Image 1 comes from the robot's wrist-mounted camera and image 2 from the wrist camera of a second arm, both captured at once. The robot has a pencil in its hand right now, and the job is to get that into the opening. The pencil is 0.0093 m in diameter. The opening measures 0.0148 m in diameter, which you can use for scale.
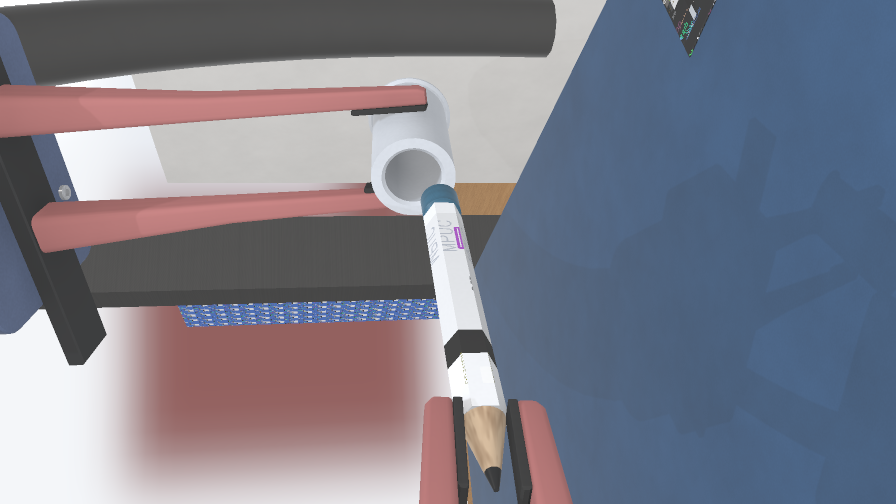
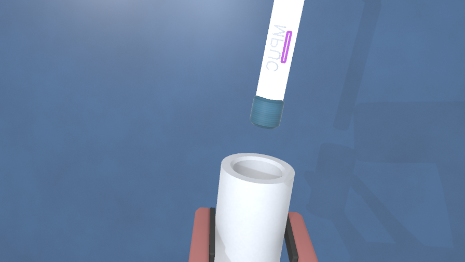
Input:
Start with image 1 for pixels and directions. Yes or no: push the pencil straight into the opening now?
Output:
No. Swing the pencil's tail end 2° to the left and 4° toward the viewer, pivoting on its leading end. Shift the pencil 5.9 mm to the left. Then guide it straight in.
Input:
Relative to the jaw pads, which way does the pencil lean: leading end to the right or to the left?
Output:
Left
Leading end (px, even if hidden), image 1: (438, 198)
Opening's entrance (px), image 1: (413, 177)
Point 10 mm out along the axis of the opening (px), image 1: (414, 195)
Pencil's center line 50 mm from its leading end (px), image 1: (464, 326)
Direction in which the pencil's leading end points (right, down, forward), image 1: [-0.11, -0.56, 0.82]
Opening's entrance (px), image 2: (257, 167)
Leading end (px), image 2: (263, 125)
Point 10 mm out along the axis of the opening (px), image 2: (262, 135)
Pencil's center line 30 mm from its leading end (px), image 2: (284, 23)
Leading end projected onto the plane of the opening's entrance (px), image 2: (259, 159)
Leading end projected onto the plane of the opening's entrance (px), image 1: (436, 178)
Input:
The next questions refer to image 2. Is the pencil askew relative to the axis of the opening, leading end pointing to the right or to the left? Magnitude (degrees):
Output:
Left, 3°
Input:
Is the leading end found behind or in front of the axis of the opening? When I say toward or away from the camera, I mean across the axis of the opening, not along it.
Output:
Behind
